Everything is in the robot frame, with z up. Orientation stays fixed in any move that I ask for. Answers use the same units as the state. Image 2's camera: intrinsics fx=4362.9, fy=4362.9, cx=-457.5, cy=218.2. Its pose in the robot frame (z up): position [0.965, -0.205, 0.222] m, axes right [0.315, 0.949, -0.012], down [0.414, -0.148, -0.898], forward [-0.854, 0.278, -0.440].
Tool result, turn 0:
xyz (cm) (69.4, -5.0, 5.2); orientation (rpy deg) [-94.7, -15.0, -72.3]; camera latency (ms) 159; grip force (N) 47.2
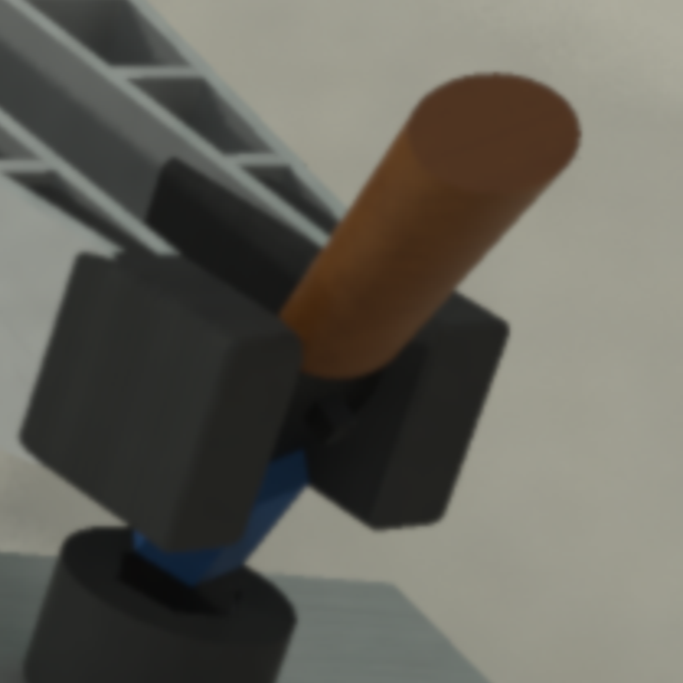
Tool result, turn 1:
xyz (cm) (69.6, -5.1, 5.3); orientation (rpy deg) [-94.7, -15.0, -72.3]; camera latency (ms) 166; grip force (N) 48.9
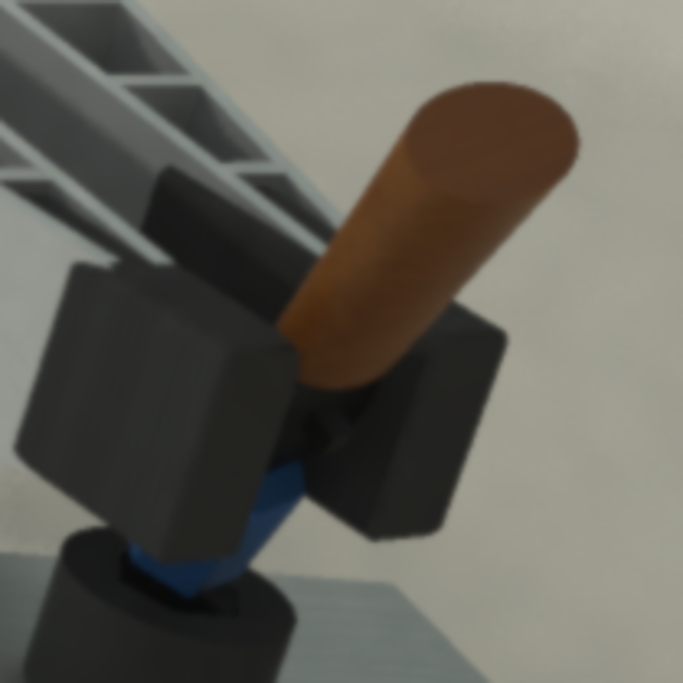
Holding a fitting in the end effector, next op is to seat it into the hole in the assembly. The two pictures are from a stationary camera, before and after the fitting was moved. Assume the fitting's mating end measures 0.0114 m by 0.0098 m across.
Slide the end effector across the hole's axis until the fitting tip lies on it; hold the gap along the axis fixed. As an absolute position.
(69.8, -5.1, 5.3)

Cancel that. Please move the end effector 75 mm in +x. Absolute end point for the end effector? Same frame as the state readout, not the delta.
(77.1, -5.1, 5.3)
